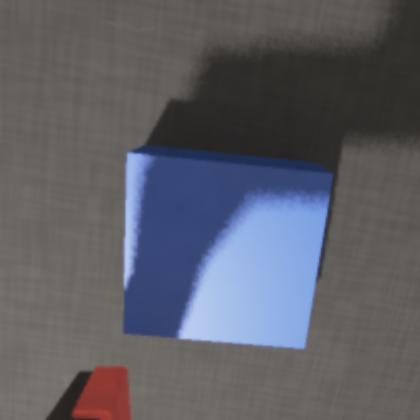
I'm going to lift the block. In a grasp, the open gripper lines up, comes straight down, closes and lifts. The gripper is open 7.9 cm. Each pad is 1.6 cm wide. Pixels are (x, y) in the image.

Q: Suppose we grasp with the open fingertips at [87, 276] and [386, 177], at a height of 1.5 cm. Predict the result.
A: It's held firmly, and lifts cleanly.
